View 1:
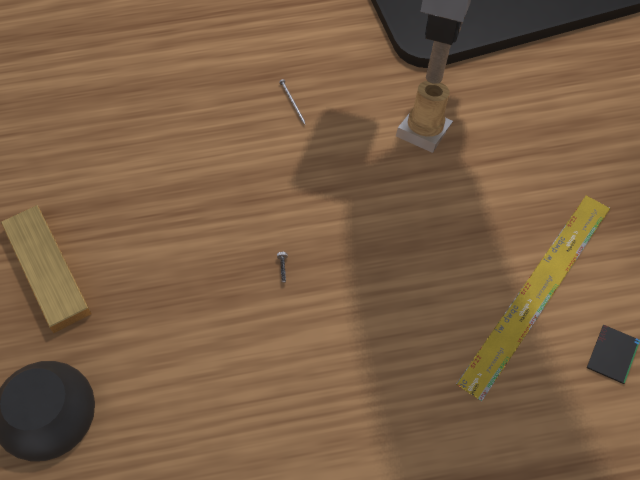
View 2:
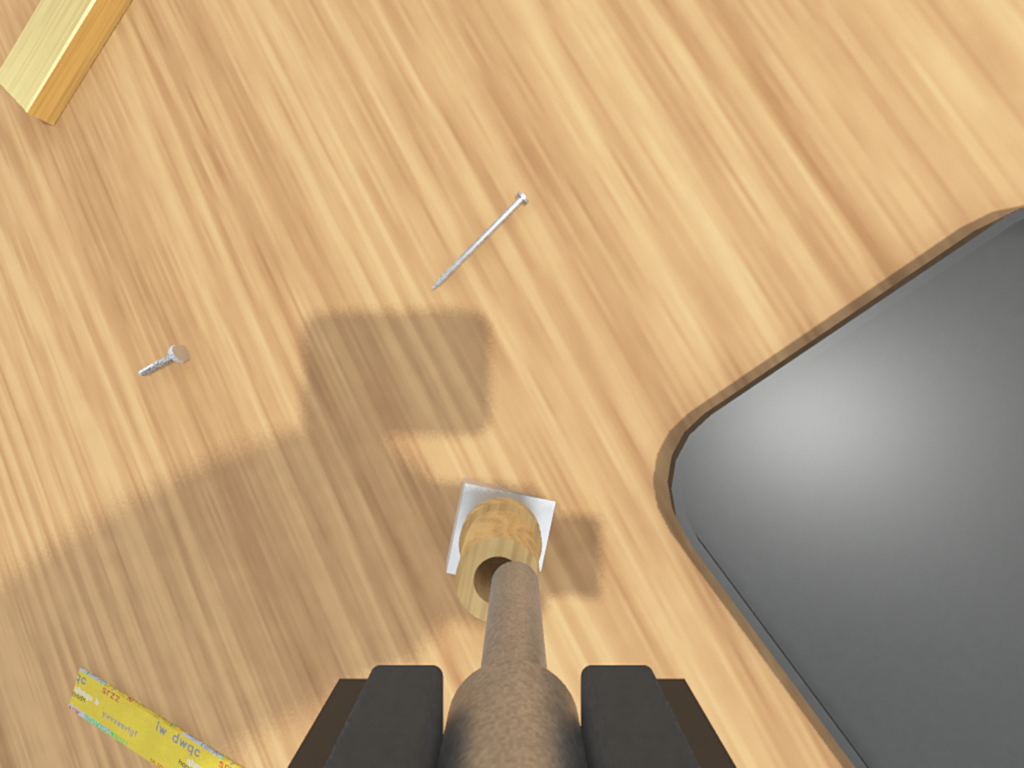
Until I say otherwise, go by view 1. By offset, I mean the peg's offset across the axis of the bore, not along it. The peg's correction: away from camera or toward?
Toward the camera.
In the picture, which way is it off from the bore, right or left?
left
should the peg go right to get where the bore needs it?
yes
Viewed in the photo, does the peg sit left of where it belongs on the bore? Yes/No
Yes
